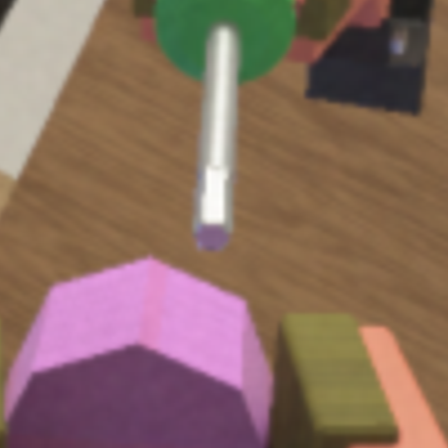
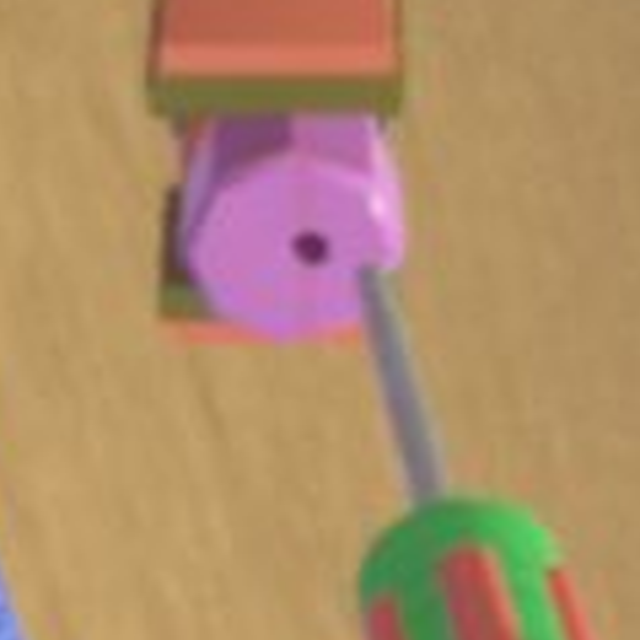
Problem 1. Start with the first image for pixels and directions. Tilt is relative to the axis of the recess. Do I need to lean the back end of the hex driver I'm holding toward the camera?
No.

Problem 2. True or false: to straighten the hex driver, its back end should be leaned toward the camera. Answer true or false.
false

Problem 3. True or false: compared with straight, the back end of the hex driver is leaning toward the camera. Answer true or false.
true

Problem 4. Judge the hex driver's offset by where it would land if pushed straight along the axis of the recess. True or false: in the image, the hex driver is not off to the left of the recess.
True

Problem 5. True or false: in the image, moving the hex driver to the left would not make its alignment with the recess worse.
True

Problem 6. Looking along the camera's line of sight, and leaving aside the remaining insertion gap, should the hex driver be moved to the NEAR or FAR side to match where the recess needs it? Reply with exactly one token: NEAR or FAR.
FAR
